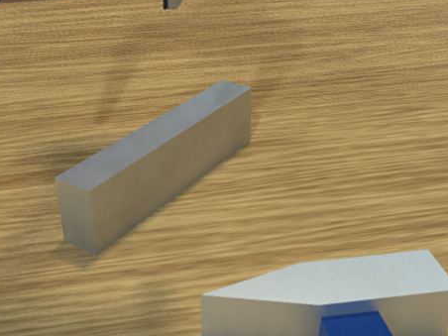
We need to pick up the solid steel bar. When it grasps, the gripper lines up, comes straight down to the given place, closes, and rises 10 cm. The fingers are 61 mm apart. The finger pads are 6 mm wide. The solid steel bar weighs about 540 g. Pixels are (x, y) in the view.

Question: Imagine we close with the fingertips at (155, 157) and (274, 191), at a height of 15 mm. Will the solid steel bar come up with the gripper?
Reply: No.
